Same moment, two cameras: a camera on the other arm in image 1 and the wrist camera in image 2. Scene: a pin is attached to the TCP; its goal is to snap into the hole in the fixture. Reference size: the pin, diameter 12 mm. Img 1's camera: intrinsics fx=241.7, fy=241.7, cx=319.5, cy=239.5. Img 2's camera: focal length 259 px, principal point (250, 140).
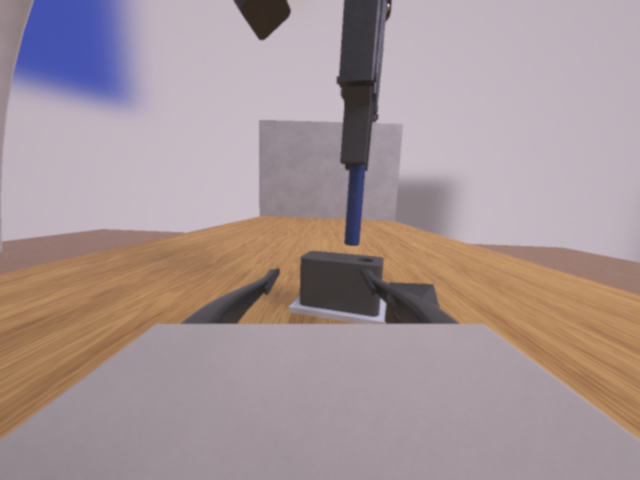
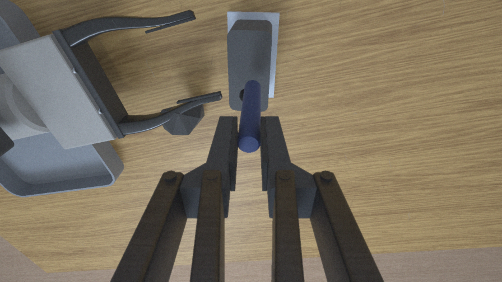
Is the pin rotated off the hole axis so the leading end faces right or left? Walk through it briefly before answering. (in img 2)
Leading end at (252, 87)
50 mm back along its center line: (250, 124)
If it were straight, that would be at (246, 123)
The difference has a component of 3.4 px right
At about 1.78 px/mm, that's 3.4 / 1.78 = 1.9 mm
Its rear end leans asin(1.9 / 50) = 2° that way, so its leading end points left
Answer: Left
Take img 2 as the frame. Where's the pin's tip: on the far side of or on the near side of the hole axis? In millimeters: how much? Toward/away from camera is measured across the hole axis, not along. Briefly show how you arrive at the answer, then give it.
Img 2: leading end at (252, 87), hole at (247, 95)
Img 1: leading end at (351, 245), hole at (365, 259)
Let g be the gap along the axis, d the offset away from img 2's camera, and s the offset to the right in img 2
s ≈ 2.9 mm
In img 2 it looks -6.7 mm out along the axis: 0.43 g + 0.9 d - 0.02 s = -6.7
In img 1 it looks 10.7 mm out along the axis: 0.97 g - 0.05 d + 0.22 s = 10.7
Solving: g = 9.8 mm, d = -12.0 mm
Answer: Near side, 12.0 mm
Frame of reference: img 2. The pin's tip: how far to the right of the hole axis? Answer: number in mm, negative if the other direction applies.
2.9
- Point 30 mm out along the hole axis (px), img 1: (367, 219)
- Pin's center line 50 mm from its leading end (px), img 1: (356, 178)
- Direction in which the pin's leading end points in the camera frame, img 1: [-0.06, 0.99, 0.13]
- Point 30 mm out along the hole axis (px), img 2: (243, 114)
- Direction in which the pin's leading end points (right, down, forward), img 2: [0.04, -0.58, 0.81]
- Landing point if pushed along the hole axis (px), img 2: (253, 82)
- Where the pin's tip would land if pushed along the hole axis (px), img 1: (350, 257)
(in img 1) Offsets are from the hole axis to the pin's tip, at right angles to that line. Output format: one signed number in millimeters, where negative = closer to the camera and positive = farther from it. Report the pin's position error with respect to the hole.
5.9
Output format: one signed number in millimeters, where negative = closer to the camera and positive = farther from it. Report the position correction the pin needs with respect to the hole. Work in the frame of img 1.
-5.9
